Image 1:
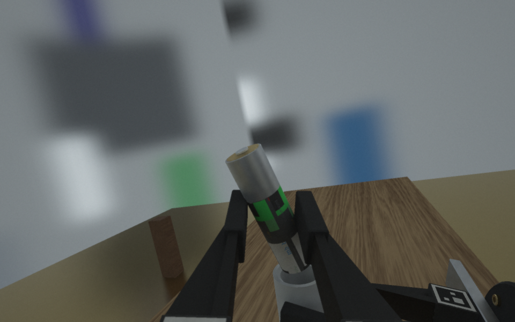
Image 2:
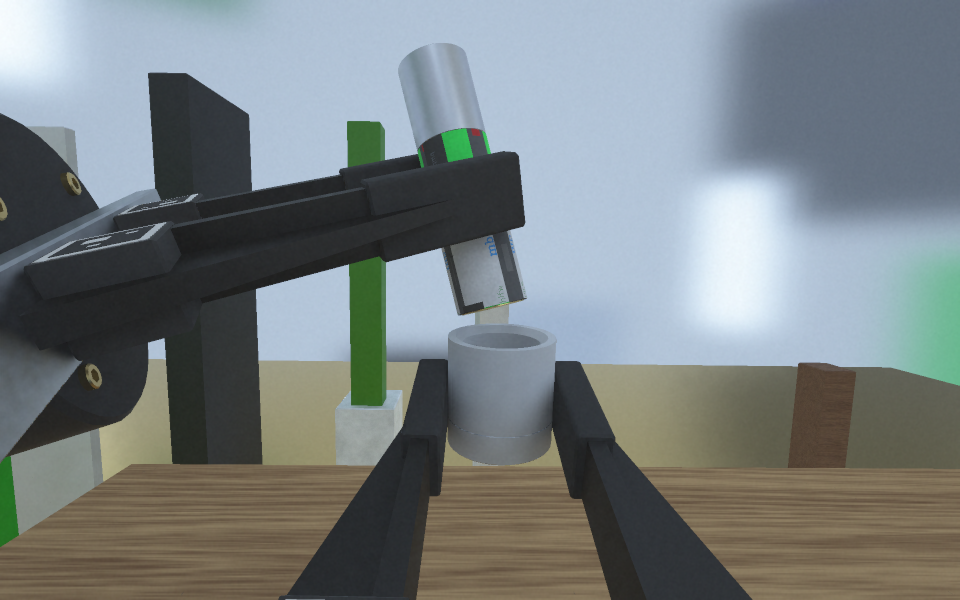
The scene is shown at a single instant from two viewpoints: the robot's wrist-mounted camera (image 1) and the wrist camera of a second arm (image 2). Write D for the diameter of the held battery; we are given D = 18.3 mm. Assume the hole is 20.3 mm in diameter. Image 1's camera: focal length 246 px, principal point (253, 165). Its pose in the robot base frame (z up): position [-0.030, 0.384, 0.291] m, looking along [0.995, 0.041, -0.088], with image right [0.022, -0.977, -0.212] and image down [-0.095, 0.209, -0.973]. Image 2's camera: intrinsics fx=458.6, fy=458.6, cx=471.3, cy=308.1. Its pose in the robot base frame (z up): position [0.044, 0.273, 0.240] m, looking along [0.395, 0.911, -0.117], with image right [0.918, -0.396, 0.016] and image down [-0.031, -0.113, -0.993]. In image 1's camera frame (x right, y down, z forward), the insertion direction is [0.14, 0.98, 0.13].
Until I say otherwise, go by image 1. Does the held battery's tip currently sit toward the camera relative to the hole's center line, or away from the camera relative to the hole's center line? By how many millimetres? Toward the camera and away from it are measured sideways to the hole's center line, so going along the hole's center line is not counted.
Toward, 2.6 mm

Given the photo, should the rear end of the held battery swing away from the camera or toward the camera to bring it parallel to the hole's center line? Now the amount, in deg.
Away, 10°

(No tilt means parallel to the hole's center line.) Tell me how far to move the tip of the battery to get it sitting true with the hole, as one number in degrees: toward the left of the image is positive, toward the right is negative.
16°

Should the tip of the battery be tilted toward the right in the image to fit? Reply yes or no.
no

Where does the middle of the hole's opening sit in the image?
(298, 271)

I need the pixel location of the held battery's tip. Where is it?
(296, 260)

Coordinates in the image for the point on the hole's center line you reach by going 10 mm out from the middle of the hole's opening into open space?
(296, 253)

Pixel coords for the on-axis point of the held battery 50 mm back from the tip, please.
(256, 179)

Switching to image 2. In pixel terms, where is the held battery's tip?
(492, 308)

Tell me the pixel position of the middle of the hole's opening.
(501, 335)

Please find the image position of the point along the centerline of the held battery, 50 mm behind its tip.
(446, 120)

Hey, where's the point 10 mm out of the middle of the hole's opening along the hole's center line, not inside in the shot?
(502, 297)

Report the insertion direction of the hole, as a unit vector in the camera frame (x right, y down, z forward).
[-0.01, 0.98, 0.20]

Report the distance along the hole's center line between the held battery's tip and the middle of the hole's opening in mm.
7.4 mm

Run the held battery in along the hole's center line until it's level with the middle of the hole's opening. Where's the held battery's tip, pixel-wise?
(492, 336)

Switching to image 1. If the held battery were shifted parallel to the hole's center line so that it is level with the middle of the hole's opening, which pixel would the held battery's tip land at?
(298, 273)

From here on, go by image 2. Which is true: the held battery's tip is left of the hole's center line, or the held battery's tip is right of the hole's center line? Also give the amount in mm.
Left, 2.5 mm

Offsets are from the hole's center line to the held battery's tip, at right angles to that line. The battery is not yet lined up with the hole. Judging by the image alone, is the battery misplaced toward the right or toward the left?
Toward the left
